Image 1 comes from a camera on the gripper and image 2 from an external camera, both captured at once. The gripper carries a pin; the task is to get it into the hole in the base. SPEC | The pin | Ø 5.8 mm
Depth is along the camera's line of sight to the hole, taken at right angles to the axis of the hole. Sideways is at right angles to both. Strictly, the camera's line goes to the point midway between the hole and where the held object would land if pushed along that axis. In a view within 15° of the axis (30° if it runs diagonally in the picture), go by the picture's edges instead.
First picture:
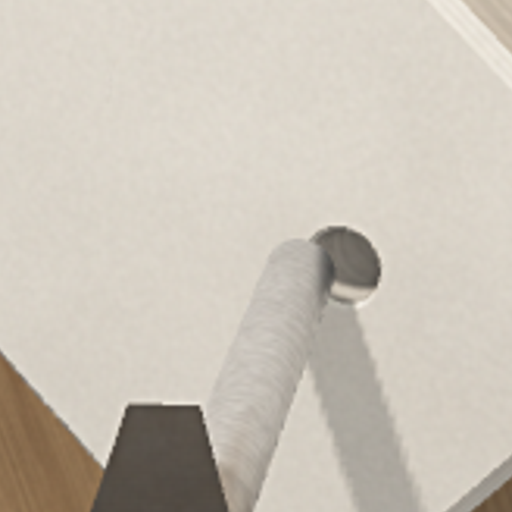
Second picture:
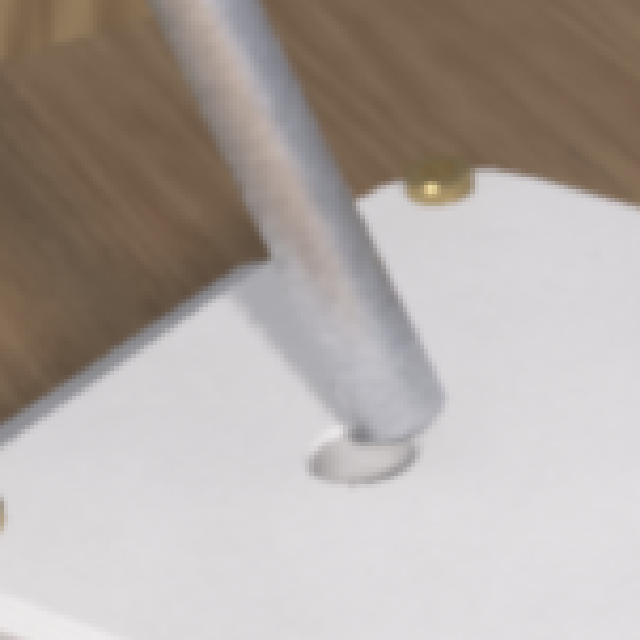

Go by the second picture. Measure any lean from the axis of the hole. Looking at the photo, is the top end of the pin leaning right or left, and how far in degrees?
Left, 16°
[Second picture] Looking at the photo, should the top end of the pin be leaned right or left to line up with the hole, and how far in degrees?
Right, 16°
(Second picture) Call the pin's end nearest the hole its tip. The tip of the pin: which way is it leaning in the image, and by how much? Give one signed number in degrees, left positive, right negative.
-16°
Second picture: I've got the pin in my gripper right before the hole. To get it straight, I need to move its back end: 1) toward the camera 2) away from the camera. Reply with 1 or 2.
1
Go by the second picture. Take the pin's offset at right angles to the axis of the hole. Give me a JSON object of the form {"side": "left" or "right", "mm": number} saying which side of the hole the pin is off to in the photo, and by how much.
{"side": "right", "mm": 2.8}
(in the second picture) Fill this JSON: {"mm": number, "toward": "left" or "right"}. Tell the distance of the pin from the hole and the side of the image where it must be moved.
{"mm": 2.8, "toward": "left"}
